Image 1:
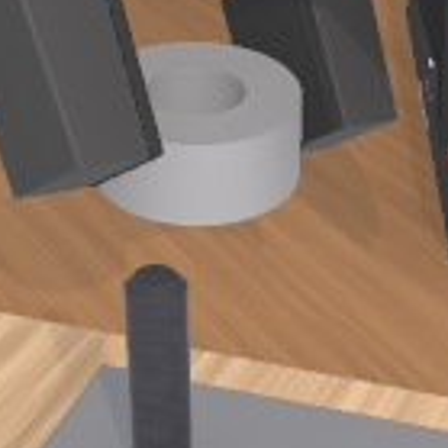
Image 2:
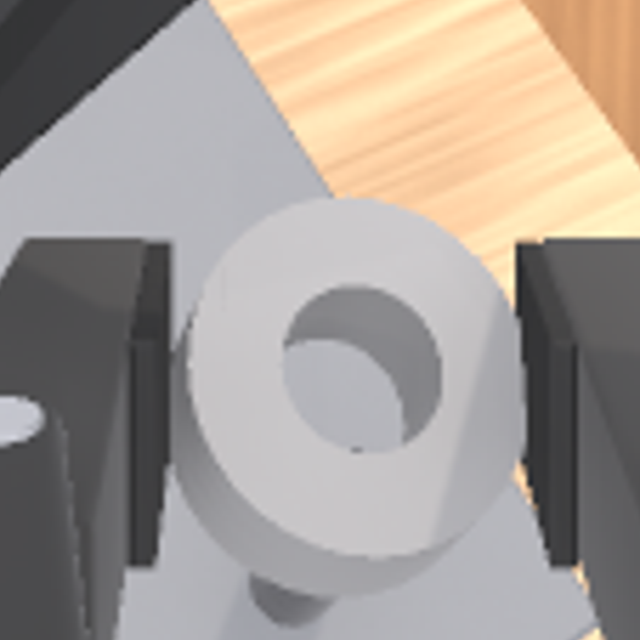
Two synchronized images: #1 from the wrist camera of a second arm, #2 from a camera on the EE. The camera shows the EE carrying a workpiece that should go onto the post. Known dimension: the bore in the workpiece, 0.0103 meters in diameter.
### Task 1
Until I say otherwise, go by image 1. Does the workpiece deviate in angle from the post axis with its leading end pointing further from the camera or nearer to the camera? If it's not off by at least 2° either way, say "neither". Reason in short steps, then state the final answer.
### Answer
If it were straight, the workpiece would be seen about 62° from end-on
It's seen about 58° from end-on
Its back end leans 62 - 58 = 4° nearer to the camera, so its leading end points further from the camera
Answer: Further
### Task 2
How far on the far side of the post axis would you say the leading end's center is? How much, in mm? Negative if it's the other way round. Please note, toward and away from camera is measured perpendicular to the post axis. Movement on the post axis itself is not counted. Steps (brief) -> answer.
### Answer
Image 1: leading end at x=197, y=171, post at x=155, y=275
Image 2: leading end at x=327, y=417, post at x=358, y=500
Let g be the gap along the axis, d the offset away from image 1's camera, and s the offset to the right in image 1
s ≈ 4.9 mm
In image 1 it looks 11.1 mm out along the axis: 0.85 g + 0.53 d - 0.01 s = 11.1
In image 2 it looks 2.3 mm out along the axis: 0.29 g - 0.95 d - 0.11 s = 2.3
Solving: g = 12.6 mm, d = 0.9 mm
Answer: 0.9
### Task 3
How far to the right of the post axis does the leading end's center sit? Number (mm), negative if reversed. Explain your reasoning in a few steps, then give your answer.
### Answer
Leading end at x=197, y=171, post at x=155, y=275
Gap along the axis ≈ 12.5 mm
Pushed straight on, it lands at x=199, y=270
Its miss has a component of 44.4 px to the right
Scale that way ≈ 9.02 px/mm
Offset = 44.4 / 9.02 = 4.9 mm
Answer: 4.9
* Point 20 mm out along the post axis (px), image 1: x=149, y=112
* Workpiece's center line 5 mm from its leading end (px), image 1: x=197, y=131
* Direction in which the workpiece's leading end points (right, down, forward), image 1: [-0.08, 0.78, 0.62]
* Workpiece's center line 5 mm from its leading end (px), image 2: x=344, y=393
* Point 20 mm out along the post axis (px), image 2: x=421, y=425
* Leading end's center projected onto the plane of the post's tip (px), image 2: x=294, y=464
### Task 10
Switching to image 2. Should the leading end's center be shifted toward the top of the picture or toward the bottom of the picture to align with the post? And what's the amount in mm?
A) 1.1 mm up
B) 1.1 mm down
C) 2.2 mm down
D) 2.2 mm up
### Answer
C
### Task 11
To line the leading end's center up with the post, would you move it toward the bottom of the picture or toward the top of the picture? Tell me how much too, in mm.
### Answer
Down, 2.2 mm
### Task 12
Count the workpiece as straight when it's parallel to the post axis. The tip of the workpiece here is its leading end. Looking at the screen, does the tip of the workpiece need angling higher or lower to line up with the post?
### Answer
Higher
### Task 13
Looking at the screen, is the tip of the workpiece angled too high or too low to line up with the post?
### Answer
Too low
